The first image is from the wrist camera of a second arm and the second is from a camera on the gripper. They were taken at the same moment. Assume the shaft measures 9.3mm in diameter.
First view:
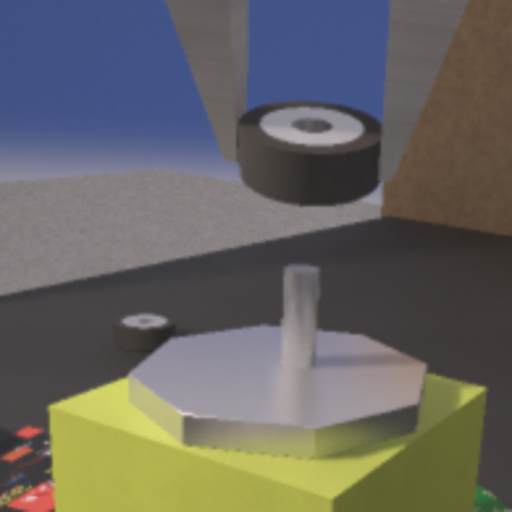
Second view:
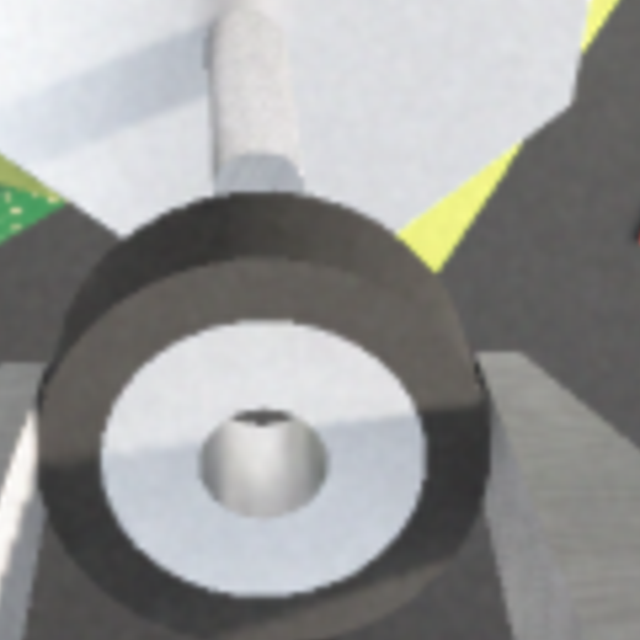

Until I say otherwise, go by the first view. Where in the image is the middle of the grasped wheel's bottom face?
[310, 177]

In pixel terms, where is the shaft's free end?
[302, 268]

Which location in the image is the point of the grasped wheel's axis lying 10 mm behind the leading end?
[311, 140]

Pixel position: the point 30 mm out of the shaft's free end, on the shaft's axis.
[306, 154]

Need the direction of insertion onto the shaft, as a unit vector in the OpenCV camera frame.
[-0.07, 0.95, 0.31]

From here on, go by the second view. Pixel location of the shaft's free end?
[258, 188]

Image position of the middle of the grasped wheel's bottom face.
[261, 375]

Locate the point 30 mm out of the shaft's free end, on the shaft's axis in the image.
[277, 411]

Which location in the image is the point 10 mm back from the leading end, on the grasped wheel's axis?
[263, 437]

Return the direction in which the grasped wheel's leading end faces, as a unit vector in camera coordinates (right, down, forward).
[-0.01, -0.40, 0.92]

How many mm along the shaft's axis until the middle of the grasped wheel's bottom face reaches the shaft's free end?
23.9 mm

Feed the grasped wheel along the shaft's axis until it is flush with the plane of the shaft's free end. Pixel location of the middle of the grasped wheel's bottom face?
[248, 204]

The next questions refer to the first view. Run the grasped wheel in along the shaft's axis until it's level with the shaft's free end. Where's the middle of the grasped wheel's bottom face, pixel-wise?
[307, 267]

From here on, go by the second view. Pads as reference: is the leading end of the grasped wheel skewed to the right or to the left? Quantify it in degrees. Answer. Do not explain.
0°

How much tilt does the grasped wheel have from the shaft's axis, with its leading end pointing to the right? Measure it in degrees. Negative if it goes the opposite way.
2

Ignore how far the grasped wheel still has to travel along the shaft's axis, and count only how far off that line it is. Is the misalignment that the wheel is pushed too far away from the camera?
Yes

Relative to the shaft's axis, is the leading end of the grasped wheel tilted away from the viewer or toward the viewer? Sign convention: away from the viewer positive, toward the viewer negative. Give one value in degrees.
17

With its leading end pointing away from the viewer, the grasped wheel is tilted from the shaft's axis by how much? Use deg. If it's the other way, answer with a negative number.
17

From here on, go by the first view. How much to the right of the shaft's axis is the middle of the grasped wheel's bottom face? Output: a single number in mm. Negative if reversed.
1.4

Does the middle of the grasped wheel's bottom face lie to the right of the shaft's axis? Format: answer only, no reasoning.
Yes

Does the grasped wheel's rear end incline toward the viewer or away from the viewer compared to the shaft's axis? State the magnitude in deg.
Toward, 17°

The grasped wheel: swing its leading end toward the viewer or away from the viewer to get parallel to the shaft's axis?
Toward
